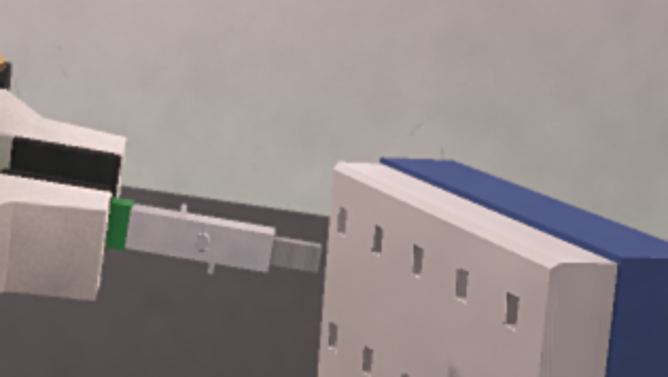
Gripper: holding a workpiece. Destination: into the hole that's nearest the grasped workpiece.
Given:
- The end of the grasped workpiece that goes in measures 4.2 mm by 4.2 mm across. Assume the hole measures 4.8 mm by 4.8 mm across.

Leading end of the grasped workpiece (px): (319, 258)
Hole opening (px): (417, 261)
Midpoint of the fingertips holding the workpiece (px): (111, 218)
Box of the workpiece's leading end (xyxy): [317, 244, 321, 272]
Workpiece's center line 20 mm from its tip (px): (200, 237)
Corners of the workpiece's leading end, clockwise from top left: (321, 244), (321, 247), (317, 272), (317, 269)
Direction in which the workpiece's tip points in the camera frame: [0.99, 0.16, 0.04]
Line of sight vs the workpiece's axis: 88°
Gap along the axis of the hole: 17.1 mm
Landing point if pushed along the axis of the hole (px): (417, 261)

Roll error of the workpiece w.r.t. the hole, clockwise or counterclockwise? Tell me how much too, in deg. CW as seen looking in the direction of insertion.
Can't tell exactly from this view: probably between 16° clockwise and 23° counterclockwise. A closer look or another angle would help.

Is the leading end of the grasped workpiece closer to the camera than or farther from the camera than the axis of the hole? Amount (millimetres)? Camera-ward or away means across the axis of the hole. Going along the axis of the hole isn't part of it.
0.1 mm closer

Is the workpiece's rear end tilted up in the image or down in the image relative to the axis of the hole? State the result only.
Up

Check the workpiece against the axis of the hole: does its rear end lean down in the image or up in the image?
Up

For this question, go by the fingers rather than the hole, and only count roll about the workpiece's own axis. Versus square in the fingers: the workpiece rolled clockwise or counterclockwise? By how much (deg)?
Hard to tell from this view: somewhere between 11° counterclockwise and 50° counterclockwise. I'd look again from closer, or from another side.

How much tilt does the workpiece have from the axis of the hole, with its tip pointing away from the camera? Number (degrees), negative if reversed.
-14

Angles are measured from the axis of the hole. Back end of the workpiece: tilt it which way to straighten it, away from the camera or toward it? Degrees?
Toward the camera, 14°
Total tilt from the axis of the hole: 16°
